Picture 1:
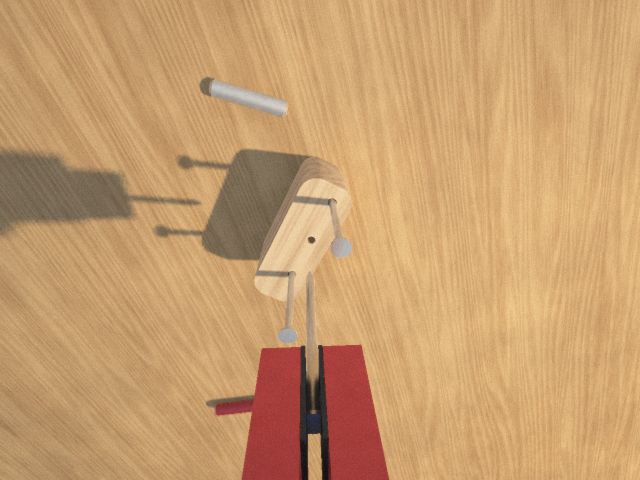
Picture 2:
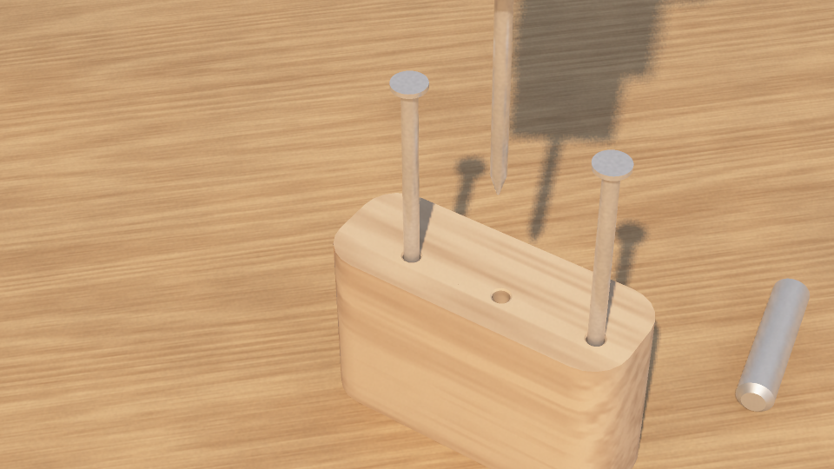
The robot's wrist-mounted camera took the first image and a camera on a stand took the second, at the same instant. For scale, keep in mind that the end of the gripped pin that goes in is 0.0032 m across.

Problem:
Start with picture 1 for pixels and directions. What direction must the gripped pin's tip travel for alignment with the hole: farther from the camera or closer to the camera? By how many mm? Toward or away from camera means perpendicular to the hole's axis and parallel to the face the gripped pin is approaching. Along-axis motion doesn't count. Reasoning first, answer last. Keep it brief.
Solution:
Picture 1: tip at (309, 271), hole at (311, 240)
Picture 2: tip at (498, 194), hole at (501, 295)
Let g be the gap along the axis, d the offset away from picture 1's camera, and s the offset to the right in picture 1
s ≈ -0.9 mm
In picture 1 it looks 12.2 mm out along the axis: 0.45 g + 0.89 d + 0.01 s = 12.2
In picture 2 it looks 18.3 mm out along the axis: 0.72 g + 0.03 d - 0.7 s = 18.3
Solving: g = 24.5 mm, d = 1.3 mm
Final answer: closer, 1.3 mm

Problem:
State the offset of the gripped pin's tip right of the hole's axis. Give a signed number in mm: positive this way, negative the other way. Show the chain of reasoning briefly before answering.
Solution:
Tip at (309, 271), hole at (311, 240)
Gap along the axis ≈ 24.6 mm
Pushed straight in, it lands at (309, 242)
Its miss has a component of 1.9 px left
Scale that way ≈ 2.19 px/mm
Offset = 1.9 / 2.19 = 0.9 mm
Final answer: -0.9

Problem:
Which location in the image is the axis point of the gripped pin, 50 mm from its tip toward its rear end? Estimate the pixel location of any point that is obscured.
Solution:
(312, 374)

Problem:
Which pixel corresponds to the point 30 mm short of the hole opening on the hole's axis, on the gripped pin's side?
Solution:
(312, 276)

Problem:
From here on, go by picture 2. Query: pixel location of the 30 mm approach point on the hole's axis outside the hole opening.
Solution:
(505, 174)

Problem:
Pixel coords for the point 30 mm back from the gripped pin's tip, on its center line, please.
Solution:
(502, 58)

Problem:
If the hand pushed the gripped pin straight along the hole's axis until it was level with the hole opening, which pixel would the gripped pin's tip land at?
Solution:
(494, 292)
